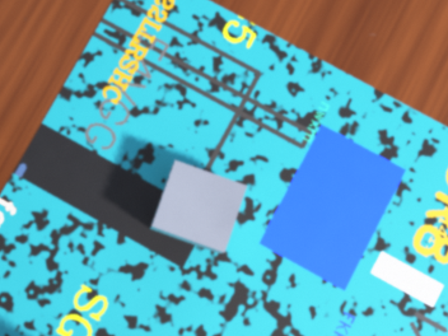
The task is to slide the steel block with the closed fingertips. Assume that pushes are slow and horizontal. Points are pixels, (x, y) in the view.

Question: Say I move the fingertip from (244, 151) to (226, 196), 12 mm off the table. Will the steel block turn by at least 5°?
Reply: Yes
